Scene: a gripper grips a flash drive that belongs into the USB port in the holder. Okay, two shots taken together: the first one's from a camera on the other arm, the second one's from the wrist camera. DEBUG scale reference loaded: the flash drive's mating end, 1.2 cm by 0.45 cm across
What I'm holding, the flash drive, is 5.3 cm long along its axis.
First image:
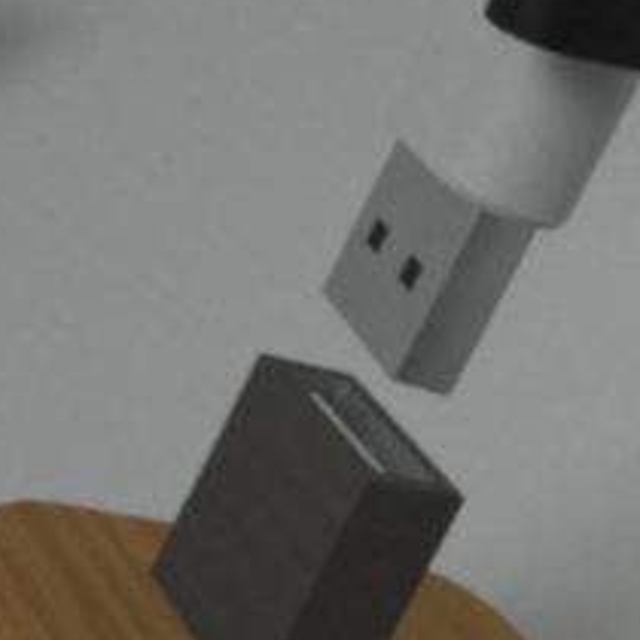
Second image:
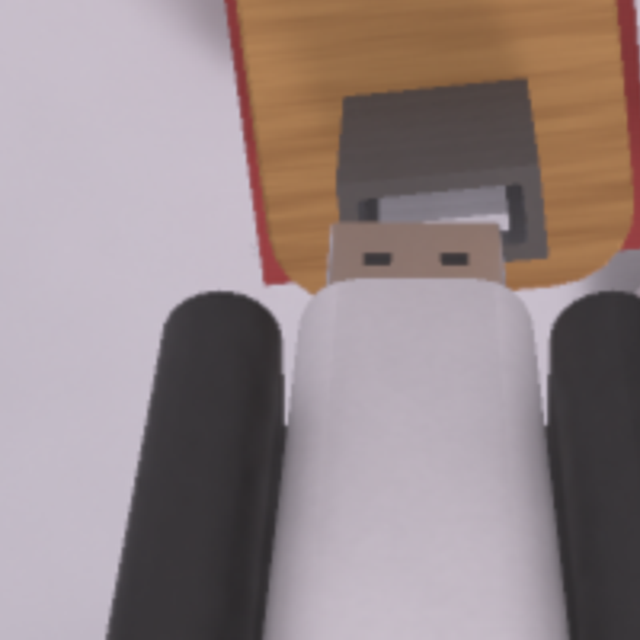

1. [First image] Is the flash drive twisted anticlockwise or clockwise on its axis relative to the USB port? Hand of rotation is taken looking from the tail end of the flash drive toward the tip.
Clockwise
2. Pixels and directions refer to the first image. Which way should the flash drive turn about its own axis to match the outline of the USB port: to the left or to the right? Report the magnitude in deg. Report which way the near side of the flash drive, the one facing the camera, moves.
6° right
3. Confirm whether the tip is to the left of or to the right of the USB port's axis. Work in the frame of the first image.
Left
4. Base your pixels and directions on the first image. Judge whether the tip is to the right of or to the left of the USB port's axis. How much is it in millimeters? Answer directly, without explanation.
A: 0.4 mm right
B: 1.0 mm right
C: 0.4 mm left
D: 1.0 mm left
D
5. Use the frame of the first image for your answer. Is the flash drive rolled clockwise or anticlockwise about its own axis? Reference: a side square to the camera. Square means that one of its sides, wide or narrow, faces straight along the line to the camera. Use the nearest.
Anticlockwise
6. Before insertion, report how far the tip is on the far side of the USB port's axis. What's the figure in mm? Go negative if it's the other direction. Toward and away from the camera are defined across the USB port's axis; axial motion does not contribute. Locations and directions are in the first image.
1.7
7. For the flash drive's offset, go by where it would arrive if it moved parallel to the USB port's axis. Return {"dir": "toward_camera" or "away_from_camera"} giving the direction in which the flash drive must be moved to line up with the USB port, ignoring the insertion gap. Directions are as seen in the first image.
{"dir": "toward_camera"}
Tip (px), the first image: x=382, y=344
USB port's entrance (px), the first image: x=360, y=423
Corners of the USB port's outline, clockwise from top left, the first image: x=286, y=366, x=346, y=380, x=437, y=482, x=376, y=470
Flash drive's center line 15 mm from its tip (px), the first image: x=493, y=130
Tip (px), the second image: x=416, y=250
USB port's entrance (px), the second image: x=442, y=221
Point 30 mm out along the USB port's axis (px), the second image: x=449, y=453
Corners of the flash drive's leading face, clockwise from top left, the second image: x=331, y=221, x=500, y=221, x=500, y=279, x=331, y=279
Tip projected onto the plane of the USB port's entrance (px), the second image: x=416, y=221
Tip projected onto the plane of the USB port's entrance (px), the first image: x=349, y=408
